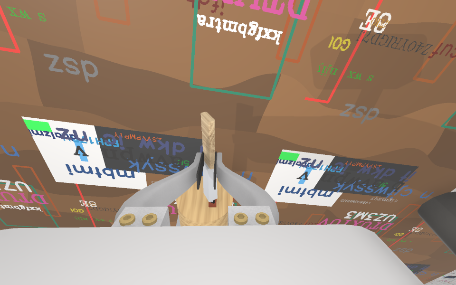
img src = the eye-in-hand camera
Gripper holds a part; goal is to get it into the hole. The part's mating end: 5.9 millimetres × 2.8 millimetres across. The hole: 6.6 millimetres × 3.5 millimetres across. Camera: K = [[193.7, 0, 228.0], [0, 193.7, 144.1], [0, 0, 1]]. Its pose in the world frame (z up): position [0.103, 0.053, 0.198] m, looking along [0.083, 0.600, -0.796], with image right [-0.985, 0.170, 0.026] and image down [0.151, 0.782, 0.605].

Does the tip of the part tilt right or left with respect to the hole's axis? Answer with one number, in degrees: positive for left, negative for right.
-1
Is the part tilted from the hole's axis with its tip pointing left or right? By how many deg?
Right, 1°
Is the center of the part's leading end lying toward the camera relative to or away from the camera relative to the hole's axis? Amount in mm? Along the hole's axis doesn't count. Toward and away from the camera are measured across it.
Toward, 0.2 mm
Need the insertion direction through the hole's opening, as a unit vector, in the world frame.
[0.23, 0.97, 0.00]
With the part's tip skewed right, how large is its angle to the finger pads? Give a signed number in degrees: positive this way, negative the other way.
-1
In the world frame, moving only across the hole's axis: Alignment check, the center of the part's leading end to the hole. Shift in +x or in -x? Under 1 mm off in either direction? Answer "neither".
-x
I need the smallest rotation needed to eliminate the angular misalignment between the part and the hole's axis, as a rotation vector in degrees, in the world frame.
[0, 0, -1]
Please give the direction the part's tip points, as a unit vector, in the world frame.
[0.20, 0.98, 0.00]
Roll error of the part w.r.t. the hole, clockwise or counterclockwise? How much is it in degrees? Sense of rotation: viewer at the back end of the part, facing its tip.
Unclear from this view: somewhere between 3° counterclockwise and 48° counterclockwise. A closer look or another angle would help.
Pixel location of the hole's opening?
(212, 200)
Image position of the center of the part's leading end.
(210, 200)
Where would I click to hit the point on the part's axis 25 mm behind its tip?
(209, 182)
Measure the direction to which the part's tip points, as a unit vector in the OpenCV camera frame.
[-0.03, 0.80, 0.61]
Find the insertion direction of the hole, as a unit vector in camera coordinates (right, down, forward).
[-0.06, 0.80, 0.60]
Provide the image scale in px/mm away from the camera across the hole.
0.9
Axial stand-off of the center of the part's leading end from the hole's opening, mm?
0.5 mm
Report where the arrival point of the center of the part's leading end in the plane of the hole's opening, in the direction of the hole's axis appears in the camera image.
(210, 200)
